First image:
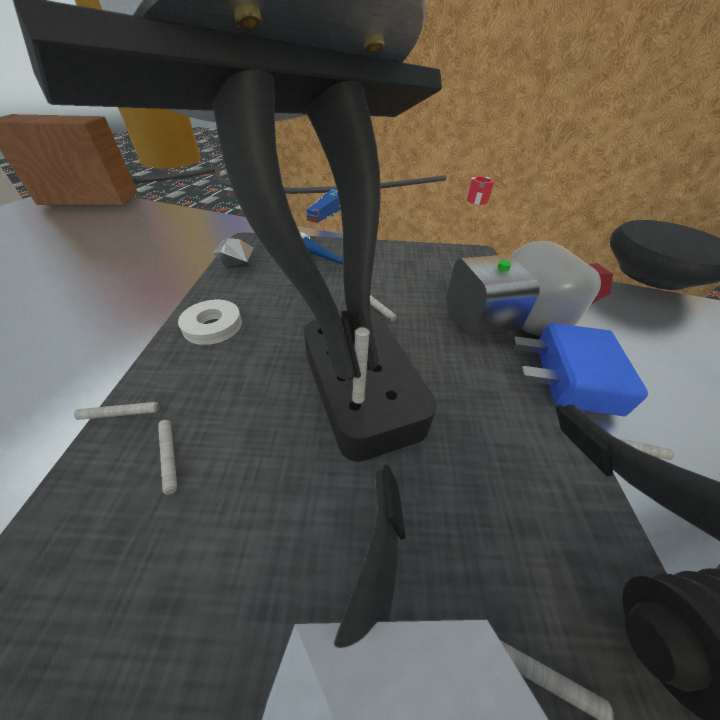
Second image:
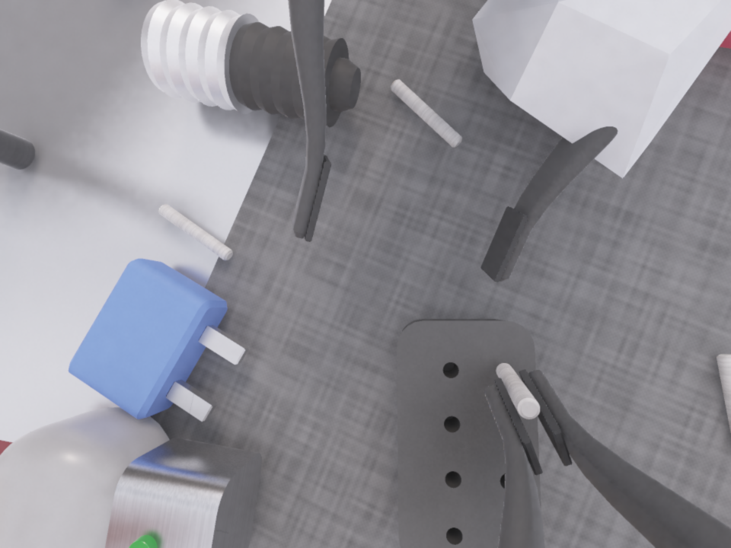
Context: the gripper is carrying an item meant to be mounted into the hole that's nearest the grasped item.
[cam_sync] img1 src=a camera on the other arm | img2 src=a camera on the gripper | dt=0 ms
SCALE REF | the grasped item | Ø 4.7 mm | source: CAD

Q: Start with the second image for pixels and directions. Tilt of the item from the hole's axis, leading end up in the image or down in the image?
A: up
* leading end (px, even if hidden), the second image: (504, 370)
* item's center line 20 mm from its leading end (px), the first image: (360, 360)
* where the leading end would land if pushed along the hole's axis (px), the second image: (501, 368)
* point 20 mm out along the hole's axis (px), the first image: (355, 372)
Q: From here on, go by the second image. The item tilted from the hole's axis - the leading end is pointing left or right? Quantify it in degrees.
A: 3 deg right
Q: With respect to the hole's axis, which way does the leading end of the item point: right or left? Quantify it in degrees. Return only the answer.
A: 3 deg right
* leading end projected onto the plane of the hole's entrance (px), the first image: (358, 406)
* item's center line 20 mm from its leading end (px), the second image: (517, 391)
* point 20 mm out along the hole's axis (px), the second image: (522, 383)
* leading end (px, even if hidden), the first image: (358, 400)
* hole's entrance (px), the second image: (504, 370)
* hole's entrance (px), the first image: (354, 405)
